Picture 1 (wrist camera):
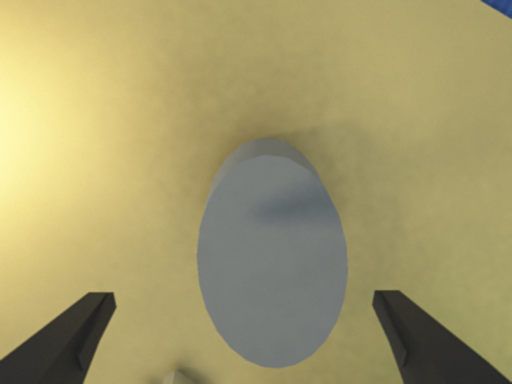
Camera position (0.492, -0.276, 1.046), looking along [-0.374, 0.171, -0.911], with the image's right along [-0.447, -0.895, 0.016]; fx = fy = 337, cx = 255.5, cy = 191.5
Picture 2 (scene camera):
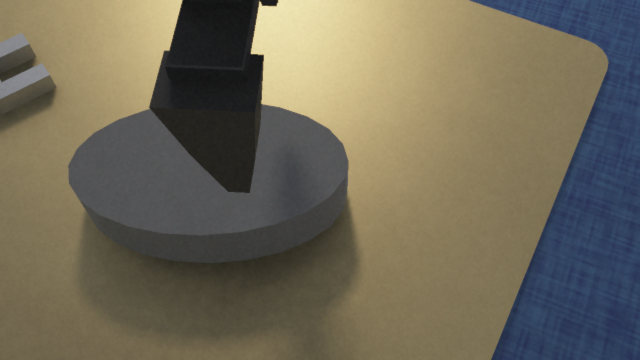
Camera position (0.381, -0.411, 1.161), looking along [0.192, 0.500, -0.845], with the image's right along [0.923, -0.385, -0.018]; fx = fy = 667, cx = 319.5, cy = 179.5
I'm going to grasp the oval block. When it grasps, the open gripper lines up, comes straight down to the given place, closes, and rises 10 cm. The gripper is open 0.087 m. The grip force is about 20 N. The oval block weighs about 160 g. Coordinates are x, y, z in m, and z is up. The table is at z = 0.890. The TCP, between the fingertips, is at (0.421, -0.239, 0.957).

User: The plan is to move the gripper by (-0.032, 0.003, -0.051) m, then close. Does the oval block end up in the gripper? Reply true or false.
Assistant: true

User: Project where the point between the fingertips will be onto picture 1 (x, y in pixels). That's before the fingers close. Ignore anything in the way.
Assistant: (269, 274)

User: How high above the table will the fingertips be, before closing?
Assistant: 0.016 m

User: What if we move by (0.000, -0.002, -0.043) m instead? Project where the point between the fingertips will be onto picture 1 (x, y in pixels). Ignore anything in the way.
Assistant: (250, 230)

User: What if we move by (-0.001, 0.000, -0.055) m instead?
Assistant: (247, 221)
